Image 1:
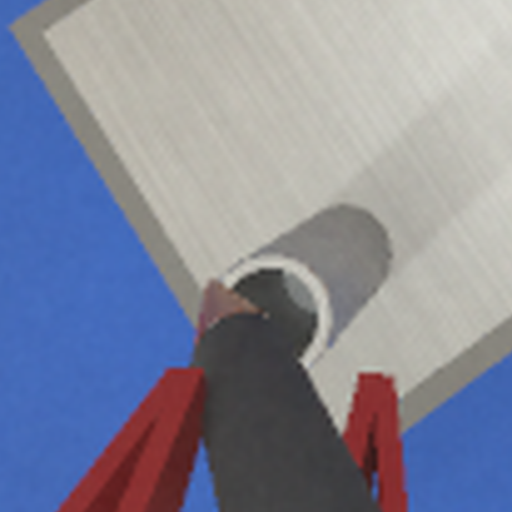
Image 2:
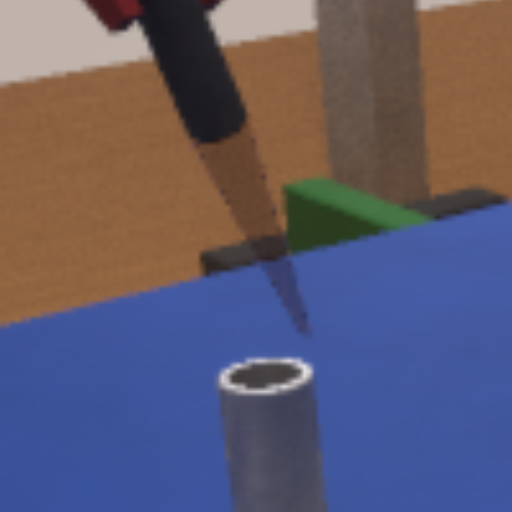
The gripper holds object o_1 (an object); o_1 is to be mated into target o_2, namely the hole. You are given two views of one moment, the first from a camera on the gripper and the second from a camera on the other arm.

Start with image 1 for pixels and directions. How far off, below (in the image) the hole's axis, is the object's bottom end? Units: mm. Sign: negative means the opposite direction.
-5.3

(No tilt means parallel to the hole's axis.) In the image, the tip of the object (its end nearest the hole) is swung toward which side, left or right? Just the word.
left

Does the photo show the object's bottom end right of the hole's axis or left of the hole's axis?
left

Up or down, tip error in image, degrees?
Up 1.5°

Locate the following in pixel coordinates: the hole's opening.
(268, 319)

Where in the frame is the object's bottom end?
(213, 287)

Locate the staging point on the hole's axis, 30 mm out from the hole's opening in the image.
(208, 371)

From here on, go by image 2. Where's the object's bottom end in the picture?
(305, 332)

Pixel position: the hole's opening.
(265, 374)

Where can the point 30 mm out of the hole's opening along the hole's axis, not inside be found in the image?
(246, 208)

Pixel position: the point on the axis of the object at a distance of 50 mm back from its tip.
(197, 76)

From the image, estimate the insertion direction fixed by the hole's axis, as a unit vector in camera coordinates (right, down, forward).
[0.05, 0.88, 0.48]

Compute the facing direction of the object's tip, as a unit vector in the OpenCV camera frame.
[0.28, 0.71, 0.64]

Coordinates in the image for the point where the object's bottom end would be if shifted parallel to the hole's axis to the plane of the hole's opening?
(309, 371)

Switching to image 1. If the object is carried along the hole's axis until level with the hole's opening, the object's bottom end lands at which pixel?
(227, 277)
